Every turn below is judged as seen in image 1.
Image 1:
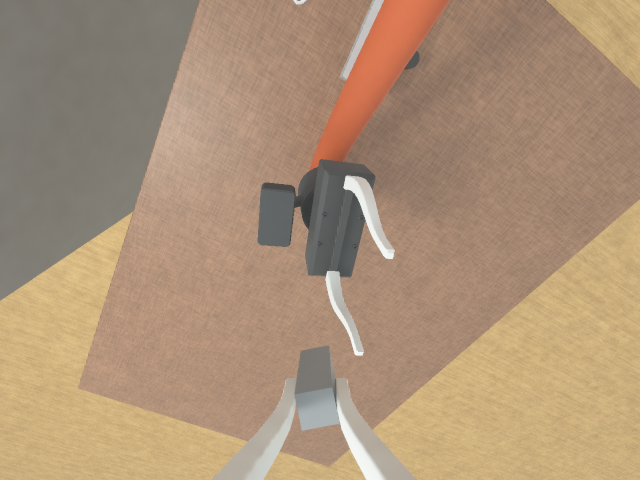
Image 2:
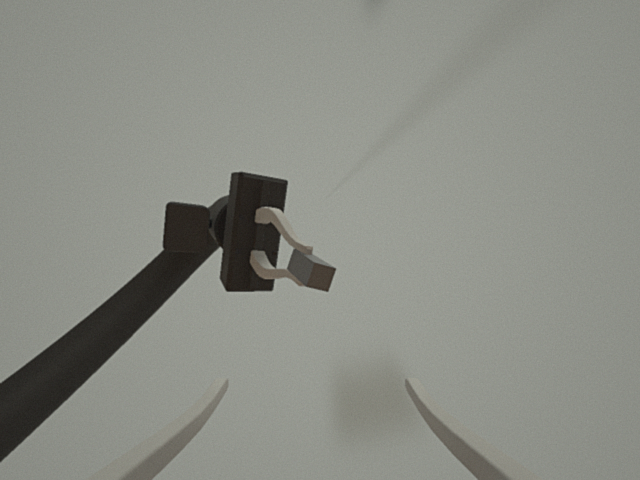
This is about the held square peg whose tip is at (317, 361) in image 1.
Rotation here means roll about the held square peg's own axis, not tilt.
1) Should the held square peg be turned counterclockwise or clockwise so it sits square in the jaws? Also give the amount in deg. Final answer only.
clockwise, 11 degrees
